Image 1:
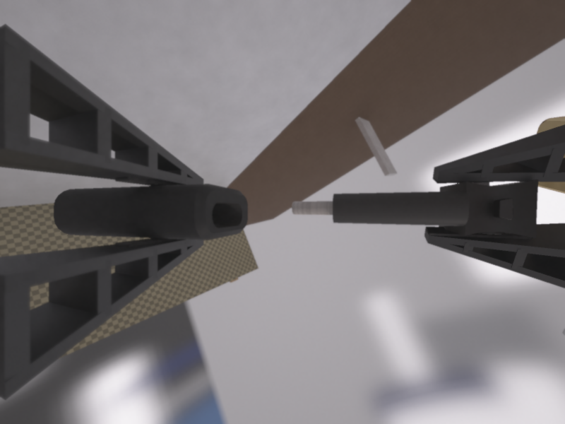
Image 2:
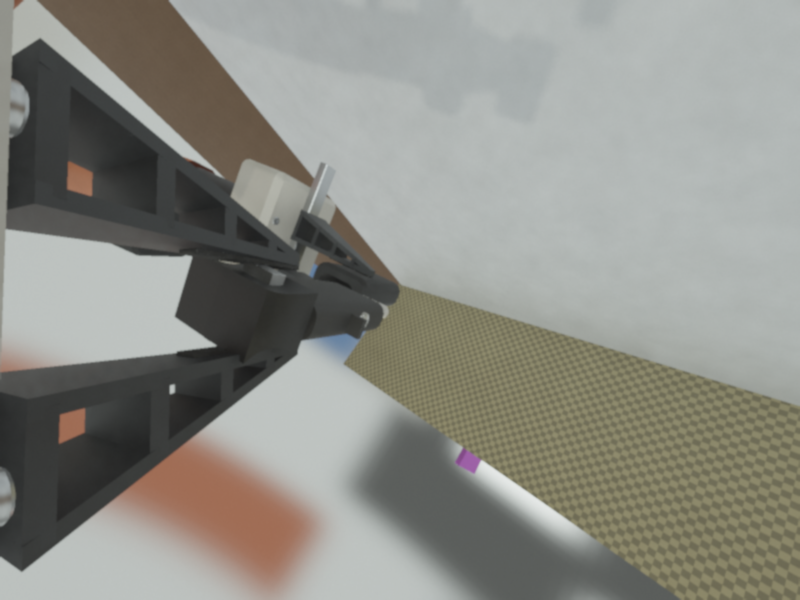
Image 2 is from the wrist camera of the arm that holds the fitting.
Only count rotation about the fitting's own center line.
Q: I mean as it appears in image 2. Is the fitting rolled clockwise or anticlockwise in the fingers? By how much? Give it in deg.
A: Clockwise, 22.4°

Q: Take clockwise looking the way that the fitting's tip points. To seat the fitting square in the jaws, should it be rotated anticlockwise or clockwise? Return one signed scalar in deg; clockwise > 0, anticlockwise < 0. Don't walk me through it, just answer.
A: -22.4
